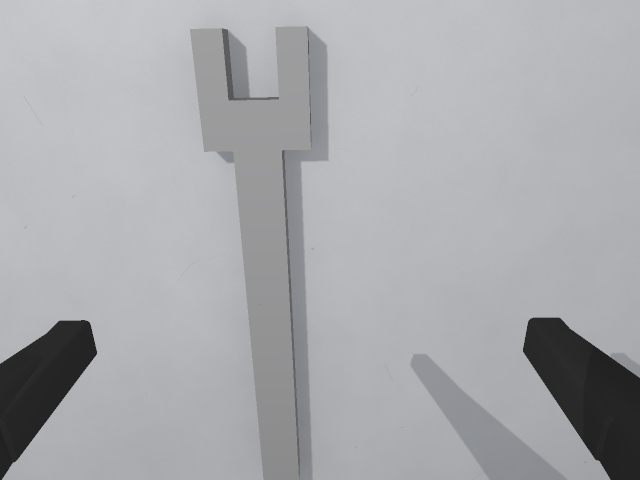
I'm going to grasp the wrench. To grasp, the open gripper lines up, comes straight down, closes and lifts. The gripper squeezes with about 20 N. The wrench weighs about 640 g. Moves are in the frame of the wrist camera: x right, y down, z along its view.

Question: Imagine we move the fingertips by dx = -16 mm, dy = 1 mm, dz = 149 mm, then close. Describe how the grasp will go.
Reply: It's held firmly, and lifts cleanly.

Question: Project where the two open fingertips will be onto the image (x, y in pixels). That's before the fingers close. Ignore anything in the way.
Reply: [205, 277] and [364, 276]

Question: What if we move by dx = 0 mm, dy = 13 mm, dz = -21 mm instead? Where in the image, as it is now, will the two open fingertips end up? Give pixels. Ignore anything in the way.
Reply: [22, 457] and [590, 455]
